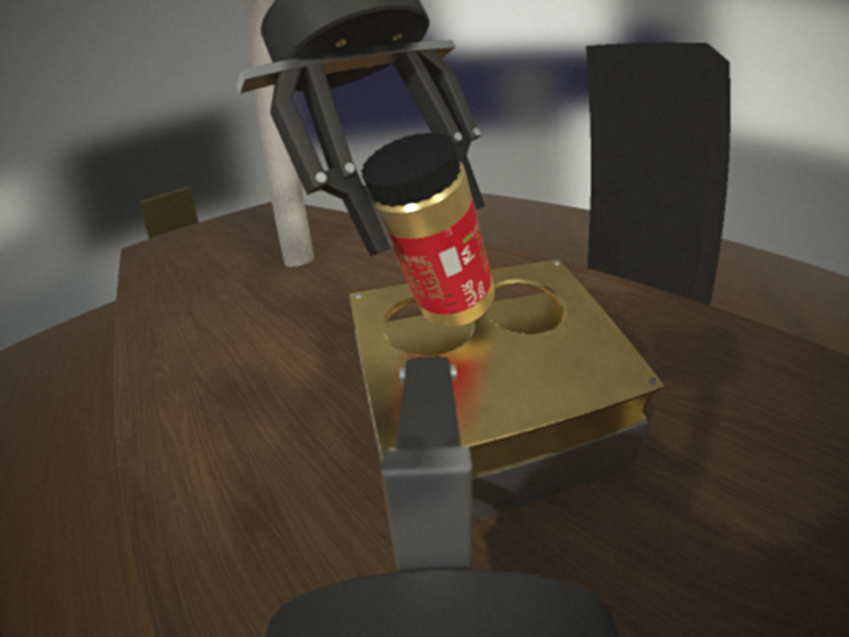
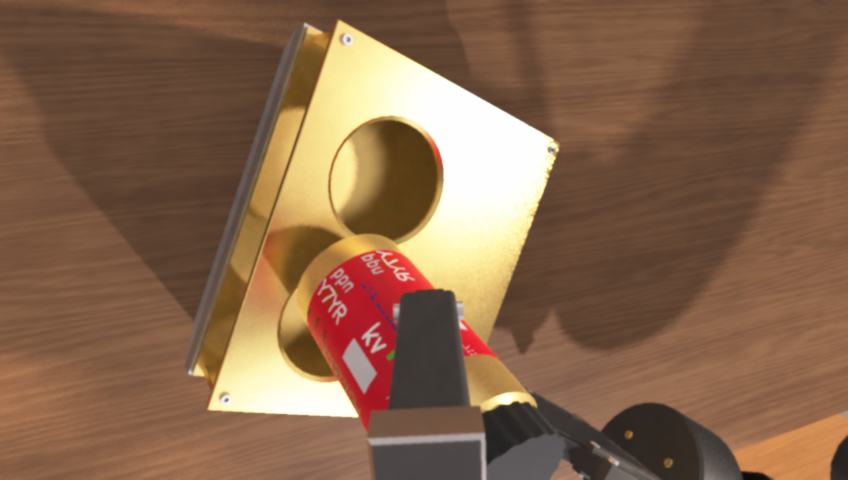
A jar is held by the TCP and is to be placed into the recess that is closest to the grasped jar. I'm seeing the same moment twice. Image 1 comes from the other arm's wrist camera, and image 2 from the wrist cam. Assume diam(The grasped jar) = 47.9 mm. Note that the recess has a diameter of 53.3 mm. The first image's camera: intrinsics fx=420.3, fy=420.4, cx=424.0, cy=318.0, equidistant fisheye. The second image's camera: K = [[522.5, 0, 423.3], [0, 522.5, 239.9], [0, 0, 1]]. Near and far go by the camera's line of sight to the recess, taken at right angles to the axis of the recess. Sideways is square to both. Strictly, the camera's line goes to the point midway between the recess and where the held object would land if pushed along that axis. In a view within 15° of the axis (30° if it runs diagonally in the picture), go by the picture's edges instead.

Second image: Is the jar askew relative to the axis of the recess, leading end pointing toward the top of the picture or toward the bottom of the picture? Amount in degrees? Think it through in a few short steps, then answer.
Leading end at (351, 281)
30 mm back along its center line: (384, 327)
If it were straight, that would be at (386, 306)
The difference has a component of 17.5 px toward the bottom of the picture
At about 2.74 px/mm, that's 17.5 / 2.74 = 6.4 mm
Its rear end leans asin(6.4 / 30) = 12° that way, so its leading end points toward the top of the picture
Answer: 12° up
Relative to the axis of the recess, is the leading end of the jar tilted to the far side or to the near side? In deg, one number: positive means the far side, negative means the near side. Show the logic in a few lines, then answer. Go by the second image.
If it were straight, the jar would be seen about 32° from end-on
It's seen about 45° from end-on
Its rear end leans 45 - 32 = 13° to the far side, so its leading end points to the near side
Answer: -13
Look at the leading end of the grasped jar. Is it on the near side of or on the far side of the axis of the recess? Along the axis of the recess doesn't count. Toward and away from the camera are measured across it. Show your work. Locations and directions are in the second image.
The second image: leading end at (351, 281), recess at (341, 322)
The first image: leading end at (457, 297), recess at (428, 322)
Let g be the gap along the axis, d the offset away from the second image's camera, and s the offset downward in the second image
s ≈ -15.9 mm
In the second image it looks -8.5 mm out along the axis: 0.55 g + 0.83 d + 0.05 s = -8.5
In the first image it looks 15.3 mm out along the axis: 0.76 g - 0.64 d + 0.12 s = 15.3
Solving: g = 9.5 mm, d = -15.6 mm
Answer: Near side
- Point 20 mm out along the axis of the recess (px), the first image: (427, 296)
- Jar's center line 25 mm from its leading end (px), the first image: (447, 269)
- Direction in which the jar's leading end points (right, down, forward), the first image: [0.28, 0.60, 0.75]
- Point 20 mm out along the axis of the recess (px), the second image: (362, 340)
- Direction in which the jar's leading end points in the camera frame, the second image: [-0.51, -0.53, 0.68]
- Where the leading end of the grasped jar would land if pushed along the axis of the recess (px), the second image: (341, 274)
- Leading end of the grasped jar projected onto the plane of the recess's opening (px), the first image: (456, 309)
